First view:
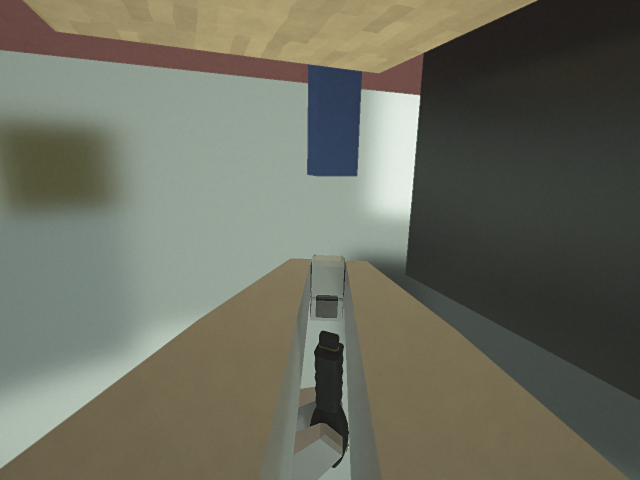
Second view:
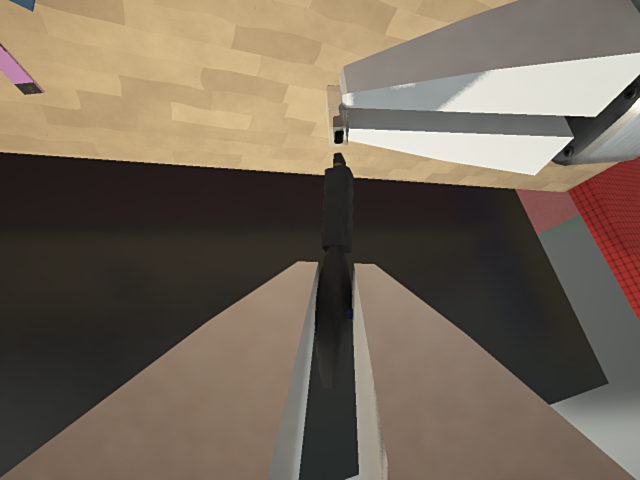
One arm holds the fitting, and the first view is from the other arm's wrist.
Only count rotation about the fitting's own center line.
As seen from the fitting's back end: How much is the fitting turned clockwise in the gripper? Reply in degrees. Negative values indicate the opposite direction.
-18
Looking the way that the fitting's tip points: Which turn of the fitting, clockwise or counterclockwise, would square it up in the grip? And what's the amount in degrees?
18 degrees clockwise
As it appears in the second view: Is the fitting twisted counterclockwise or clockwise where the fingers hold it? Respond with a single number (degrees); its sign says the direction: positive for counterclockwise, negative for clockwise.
+18
